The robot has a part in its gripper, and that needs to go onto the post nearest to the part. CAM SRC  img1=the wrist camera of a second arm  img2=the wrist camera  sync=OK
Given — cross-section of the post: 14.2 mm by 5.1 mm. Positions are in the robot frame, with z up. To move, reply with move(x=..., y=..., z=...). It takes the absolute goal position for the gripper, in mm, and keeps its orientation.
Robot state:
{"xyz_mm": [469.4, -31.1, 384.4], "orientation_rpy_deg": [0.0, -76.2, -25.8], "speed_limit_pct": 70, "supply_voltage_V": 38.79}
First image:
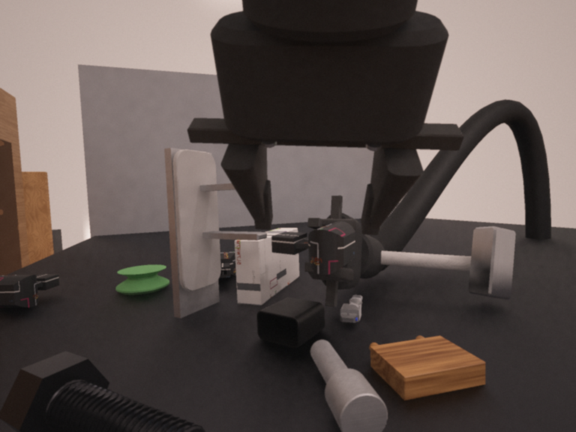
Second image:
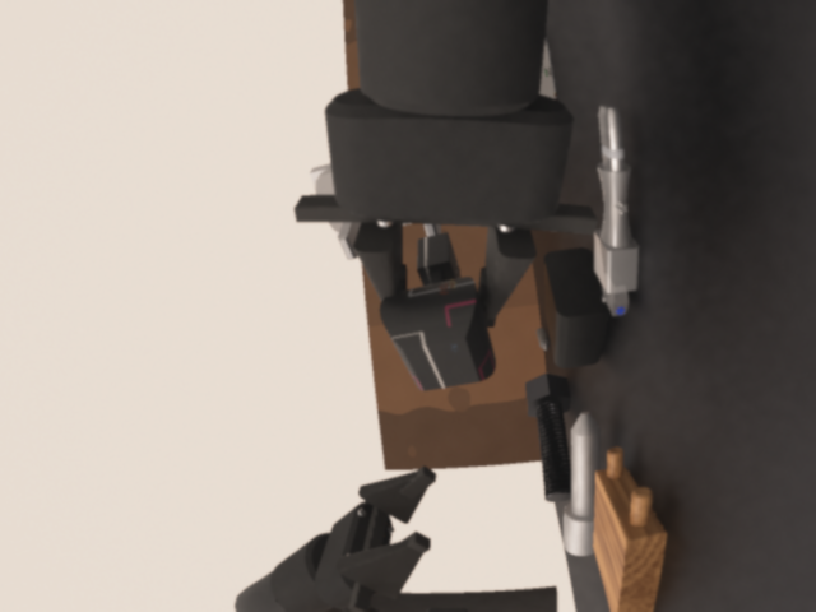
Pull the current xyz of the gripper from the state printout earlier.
[469.4, -31.1, 384.4]
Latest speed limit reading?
70%
